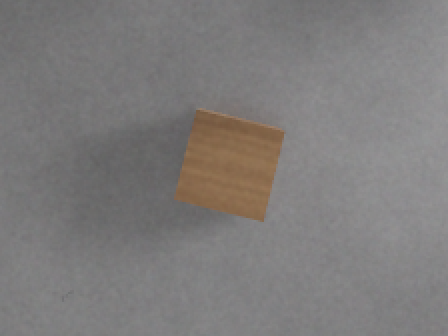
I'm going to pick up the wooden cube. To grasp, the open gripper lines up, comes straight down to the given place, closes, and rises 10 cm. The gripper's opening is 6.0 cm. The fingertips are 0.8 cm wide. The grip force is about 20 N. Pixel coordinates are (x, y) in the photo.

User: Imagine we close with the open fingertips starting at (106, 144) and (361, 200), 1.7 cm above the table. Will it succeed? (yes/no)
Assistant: yes
